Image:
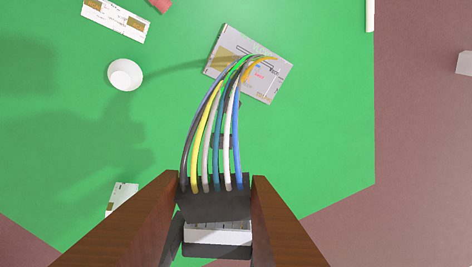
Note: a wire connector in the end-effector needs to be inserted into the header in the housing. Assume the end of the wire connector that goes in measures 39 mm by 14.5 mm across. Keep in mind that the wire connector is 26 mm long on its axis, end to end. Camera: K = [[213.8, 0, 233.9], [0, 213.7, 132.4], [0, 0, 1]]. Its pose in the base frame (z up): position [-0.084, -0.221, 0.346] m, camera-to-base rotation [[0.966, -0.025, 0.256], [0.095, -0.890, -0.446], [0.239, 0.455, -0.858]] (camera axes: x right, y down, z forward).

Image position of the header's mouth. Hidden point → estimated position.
(219, 219)
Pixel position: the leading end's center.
(219, 211)
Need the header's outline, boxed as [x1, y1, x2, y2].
[186, 209, 250, 229]
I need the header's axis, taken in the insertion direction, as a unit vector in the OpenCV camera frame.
[-0.07, 0.92, 0.37]
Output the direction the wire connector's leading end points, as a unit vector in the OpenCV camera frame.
[0.11, 0.77, 0.63]
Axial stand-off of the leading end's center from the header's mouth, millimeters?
9.5 mm
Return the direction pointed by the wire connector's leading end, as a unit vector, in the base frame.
[0.25, -0.95, -0.17]
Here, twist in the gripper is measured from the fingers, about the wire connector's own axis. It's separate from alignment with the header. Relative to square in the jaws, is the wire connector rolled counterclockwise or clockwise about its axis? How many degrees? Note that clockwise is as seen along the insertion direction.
counterclockwise, 1.6°
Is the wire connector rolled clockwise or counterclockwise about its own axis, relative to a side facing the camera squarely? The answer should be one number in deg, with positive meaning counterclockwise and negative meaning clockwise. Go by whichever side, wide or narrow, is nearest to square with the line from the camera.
-16.9
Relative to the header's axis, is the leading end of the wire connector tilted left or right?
right
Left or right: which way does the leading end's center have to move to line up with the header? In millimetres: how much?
0.0 mm
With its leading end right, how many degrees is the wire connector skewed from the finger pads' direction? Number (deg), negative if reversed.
10.5
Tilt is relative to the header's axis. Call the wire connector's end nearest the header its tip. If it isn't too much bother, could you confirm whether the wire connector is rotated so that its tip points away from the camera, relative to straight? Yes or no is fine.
Yes
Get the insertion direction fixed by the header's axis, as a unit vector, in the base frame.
[0.00, -1.00, 0.08]
